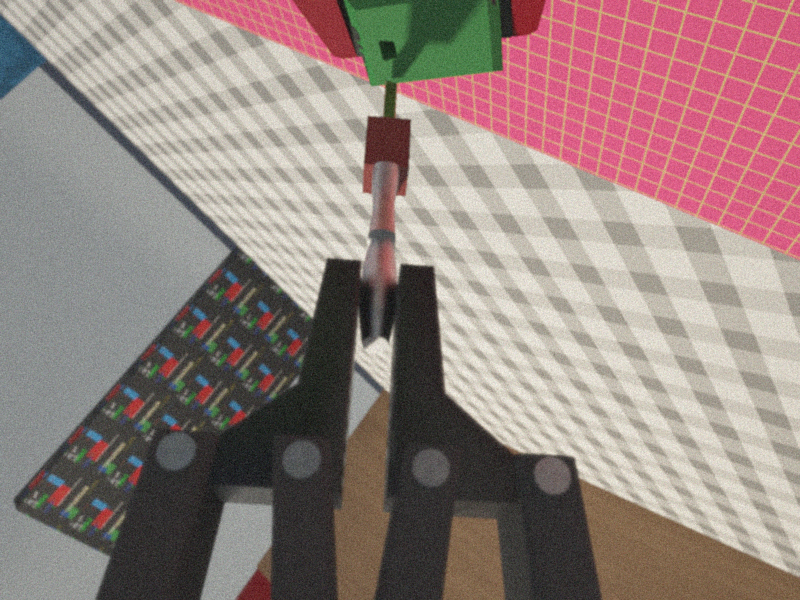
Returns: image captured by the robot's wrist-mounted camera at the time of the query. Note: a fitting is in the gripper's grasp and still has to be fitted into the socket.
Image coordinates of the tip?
(390, 88)
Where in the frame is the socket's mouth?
(388, 50)
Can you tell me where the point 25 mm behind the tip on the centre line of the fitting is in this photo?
(384, 194)
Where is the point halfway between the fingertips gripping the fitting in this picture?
(379, 282)
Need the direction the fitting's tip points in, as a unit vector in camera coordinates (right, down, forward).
[0.04, -0.88, 0.47]
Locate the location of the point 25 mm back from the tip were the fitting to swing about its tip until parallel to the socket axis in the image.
(383, 194)
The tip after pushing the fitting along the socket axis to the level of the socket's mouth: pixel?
(391, 79)
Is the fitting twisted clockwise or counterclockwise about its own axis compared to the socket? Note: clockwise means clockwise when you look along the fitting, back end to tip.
Clockwise
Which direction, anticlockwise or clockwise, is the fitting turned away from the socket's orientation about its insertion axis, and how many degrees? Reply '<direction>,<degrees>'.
clockwise,15
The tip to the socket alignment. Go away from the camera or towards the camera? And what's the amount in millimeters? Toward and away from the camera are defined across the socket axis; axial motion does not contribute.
7 mm towards
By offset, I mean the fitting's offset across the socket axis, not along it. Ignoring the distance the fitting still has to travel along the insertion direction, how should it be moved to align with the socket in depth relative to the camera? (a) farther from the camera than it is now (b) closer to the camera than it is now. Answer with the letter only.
b
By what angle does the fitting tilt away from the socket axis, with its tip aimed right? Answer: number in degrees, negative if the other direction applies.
0
